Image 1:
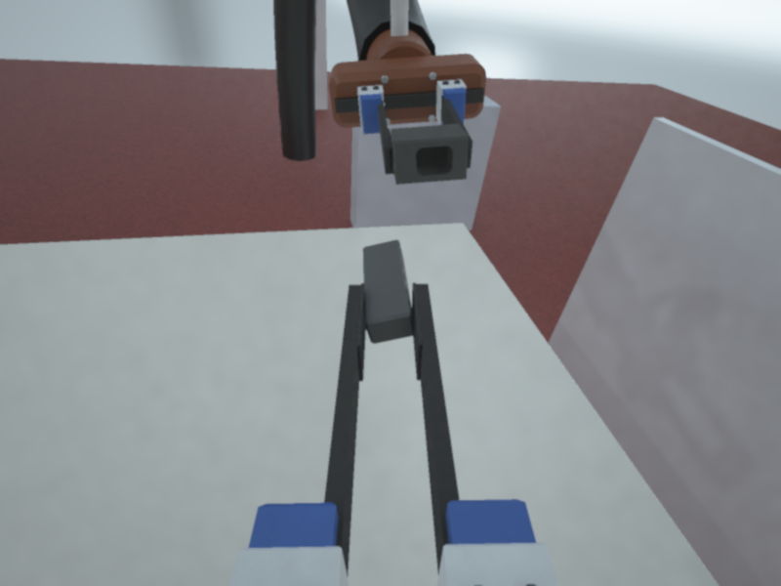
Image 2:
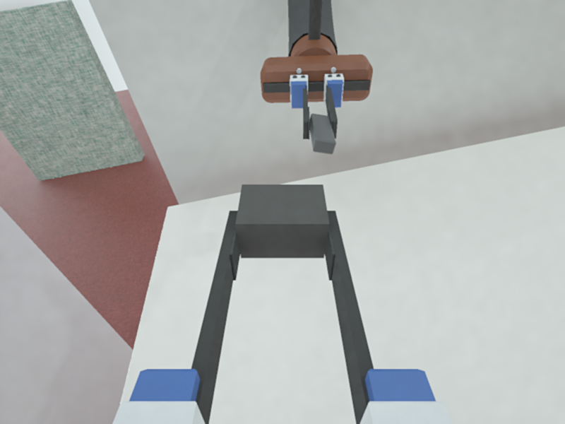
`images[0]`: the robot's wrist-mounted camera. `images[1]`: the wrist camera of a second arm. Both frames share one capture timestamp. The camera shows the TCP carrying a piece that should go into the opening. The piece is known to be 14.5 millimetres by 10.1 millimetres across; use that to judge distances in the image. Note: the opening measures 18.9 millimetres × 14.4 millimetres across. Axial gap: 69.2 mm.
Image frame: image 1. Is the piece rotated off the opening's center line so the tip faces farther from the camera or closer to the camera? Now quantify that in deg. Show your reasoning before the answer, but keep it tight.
If it were straight, the piece would be seen about 30° from end-on
It's seen about 32° from end-on
Its rear end leans 32 - 30 = 2° farther from the camera, so its tip points closer to the camera
So: Closer, 2°

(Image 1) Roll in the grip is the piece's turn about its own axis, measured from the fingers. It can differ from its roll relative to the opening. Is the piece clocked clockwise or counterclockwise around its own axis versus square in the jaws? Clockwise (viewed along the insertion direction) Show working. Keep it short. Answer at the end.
Across its tip, its midline runs from (367, 256) to (399, 249)
Square in the fingers, that would run from (367, 253) to (399, 252)
So it's rolled about 12° counterclockwise
So: Counterclockwise

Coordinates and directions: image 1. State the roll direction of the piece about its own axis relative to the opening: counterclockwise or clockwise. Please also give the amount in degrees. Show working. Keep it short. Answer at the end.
Across its tip, its midline runs from (367, 256) to (399, 249)
Matched to the opening, that would run from (367, 254) to (399, 251)
So it's rolled about 9° counterclockwise
So: Counterclockwise, 9°

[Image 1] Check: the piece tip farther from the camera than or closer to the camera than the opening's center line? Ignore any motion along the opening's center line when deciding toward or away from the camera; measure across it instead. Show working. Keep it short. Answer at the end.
Image 1: tip at (383, 252), opening at (434, 161)
Image 2: tip at (324, 147), opening at (279, 200)
Let g be the gap along the axis, d the offset away from image 1's camera, and s the offset to the right in image 1
s ≈ -32.5 mm
In image 1 it looks 21.2 mm out along the axis: 0.33 g + 0.92 d + 0.21 s = 21.2
In image 2 it looks 36.9 mm out along the axis: 0.66 g - 0.73 d + 0.16 s = 36.9
Solving: g = 69.8 mm, d = 5.4 mm
So: Farther
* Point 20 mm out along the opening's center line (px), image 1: (440, 174)
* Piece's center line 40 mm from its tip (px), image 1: (389, 320)
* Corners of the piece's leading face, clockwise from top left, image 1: (364, 247), (396, 240), (401, 257), (370, 264)
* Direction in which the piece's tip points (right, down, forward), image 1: [-0.06, -0.61, 0.79]
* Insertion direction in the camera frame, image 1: [-0.06, -0.57, 0.82]
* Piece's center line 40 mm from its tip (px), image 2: (319, 122)
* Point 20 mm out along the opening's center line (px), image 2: (279, 176)
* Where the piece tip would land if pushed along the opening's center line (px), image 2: (338, 218)
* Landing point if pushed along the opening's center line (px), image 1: (377, 188)
